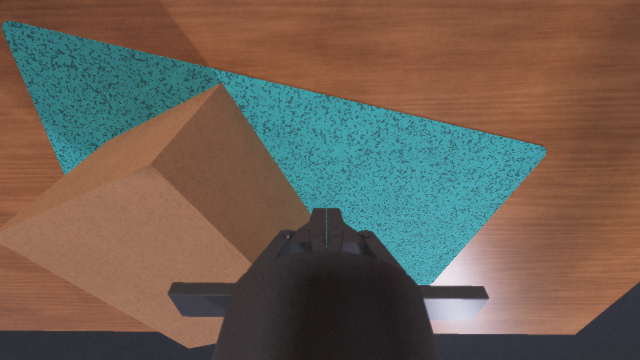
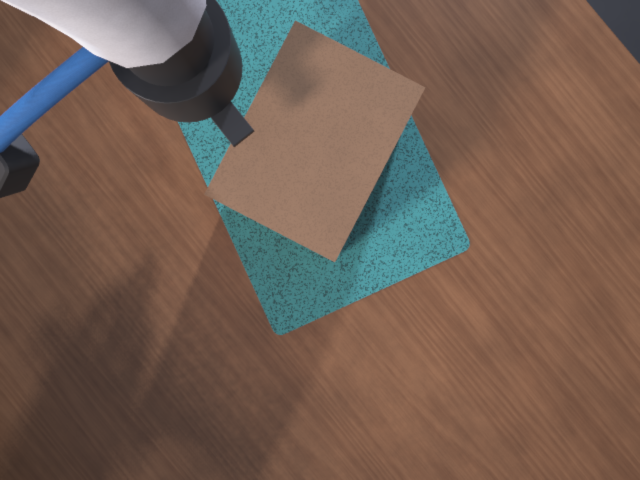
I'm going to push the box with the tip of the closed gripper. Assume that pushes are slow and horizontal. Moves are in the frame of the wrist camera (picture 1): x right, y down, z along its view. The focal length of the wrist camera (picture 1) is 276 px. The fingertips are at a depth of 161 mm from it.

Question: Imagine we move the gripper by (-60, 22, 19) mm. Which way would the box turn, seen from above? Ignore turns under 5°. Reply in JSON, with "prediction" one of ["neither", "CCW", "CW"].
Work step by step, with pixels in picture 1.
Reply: The push goes from (326, 216) to (234, 245).
In picture 1, it goes mostly left.
The center of mass is at (203, 228). Projected to the push's height, it's at (189, 259).
The push's line passes through the center of mass.
Pushing left, through the center of mass, slides it with almost no turn.
Answer: {"prediction": "neither"}
